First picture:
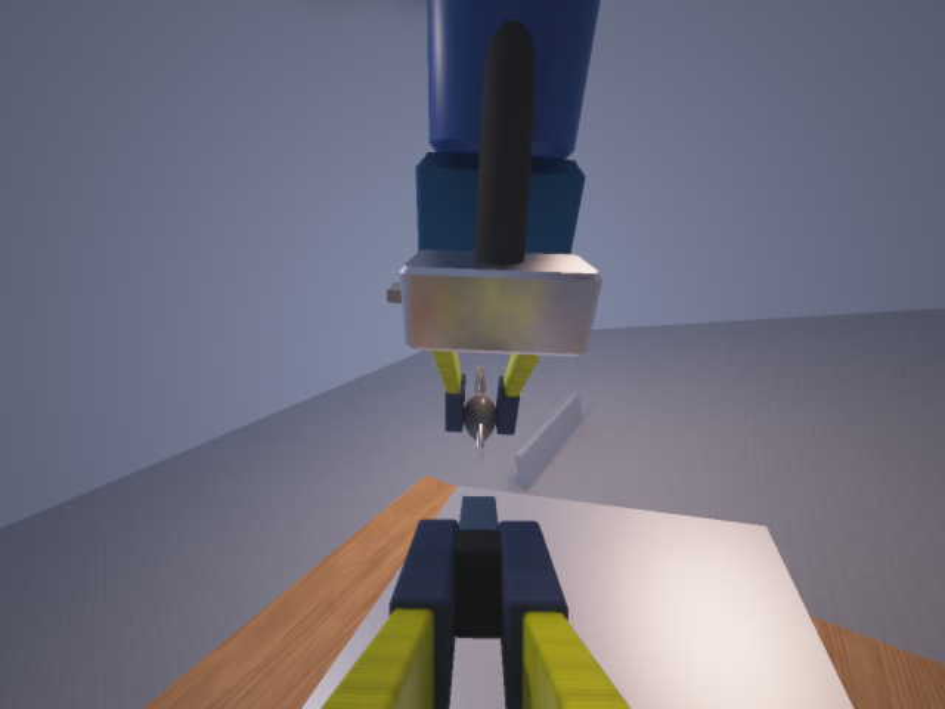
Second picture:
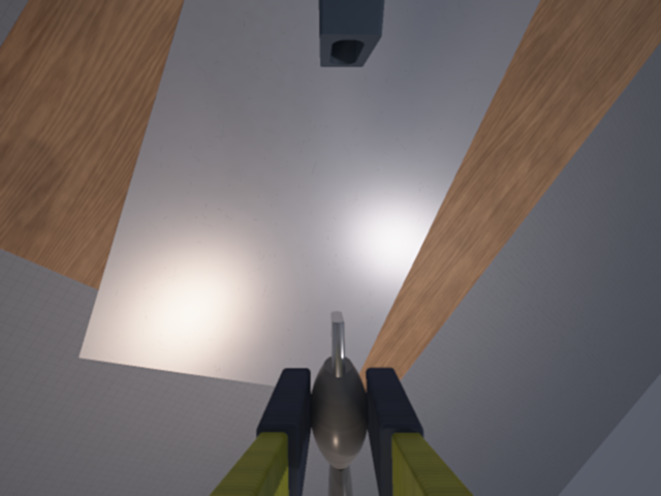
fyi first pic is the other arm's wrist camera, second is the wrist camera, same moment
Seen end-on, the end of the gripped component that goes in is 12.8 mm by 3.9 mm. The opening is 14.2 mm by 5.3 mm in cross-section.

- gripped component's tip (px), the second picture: (337, 316)
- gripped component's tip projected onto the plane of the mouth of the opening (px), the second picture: (342, 56)
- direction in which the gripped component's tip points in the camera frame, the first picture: [-0.02, 0.48, -0.88]
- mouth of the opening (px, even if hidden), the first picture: (478, 528)
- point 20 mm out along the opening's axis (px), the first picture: (478, 495)
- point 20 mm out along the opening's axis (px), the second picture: (342, 169)
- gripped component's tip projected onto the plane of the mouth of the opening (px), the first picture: (480, 534)
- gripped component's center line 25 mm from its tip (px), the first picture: (480, 421)
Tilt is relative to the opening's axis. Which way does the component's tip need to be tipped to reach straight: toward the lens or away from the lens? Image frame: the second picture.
Toward the lens, by 28°.
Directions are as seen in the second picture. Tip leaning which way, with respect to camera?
Away from the camera.
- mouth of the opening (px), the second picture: (345, 54)
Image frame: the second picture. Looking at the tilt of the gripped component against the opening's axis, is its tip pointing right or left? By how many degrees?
2° left
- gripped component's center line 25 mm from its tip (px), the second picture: (338, 393)
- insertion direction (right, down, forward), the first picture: [-0.02, 0.01, -1.00]
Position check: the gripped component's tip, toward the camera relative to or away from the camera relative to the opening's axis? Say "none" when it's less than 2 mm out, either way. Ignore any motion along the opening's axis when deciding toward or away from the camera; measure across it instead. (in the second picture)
none
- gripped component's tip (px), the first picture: (480, 455)
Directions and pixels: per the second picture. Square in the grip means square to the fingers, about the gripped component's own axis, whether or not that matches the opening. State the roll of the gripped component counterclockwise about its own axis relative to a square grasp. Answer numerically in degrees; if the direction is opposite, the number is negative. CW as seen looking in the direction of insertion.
-3
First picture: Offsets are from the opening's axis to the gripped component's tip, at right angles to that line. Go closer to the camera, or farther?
Closer.
